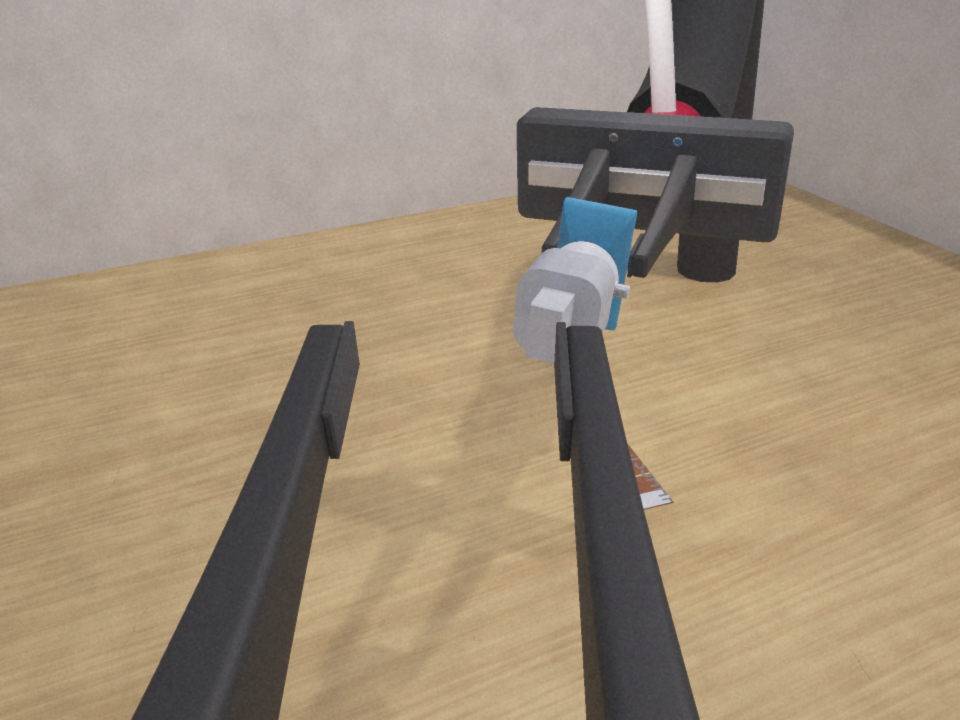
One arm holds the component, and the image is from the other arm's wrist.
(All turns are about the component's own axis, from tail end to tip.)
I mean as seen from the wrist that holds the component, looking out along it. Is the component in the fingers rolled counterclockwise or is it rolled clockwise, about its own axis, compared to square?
Counterclockwise
